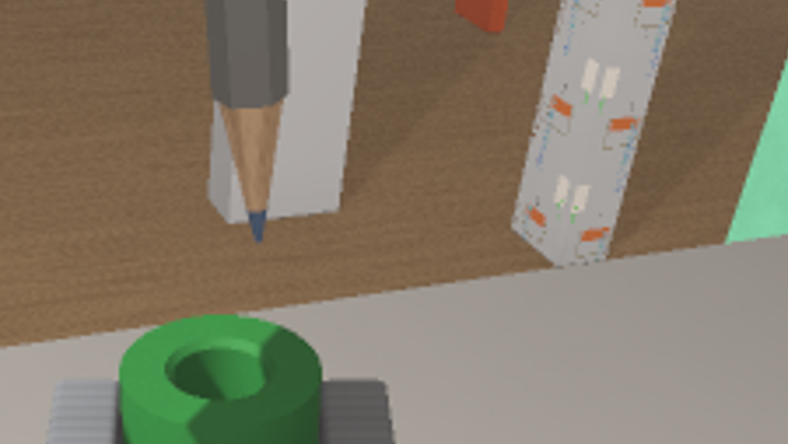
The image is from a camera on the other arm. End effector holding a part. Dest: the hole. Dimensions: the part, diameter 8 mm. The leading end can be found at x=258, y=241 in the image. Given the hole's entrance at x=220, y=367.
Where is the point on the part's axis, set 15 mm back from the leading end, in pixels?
x=251, y=110

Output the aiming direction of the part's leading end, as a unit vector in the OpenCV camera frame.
[0.07, 0.84, 0.54]

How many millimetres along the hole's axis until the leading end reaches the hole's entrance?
16.3 mm

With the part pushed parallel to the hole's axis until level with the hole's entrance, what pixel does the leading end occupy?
x=256, y=364

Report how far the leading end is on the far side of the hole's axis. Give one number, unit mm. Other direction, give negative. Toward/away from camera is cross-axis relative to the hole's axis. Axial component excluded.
+0.7

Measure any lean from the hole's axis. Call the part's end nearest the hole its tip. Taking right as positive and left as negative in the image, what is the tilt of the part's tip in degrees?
4°

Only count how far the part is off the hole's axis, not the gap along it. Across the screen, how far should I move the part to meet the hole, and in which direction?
4.2 mm to the left

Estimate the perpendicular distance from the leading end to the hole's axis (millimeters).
4.2
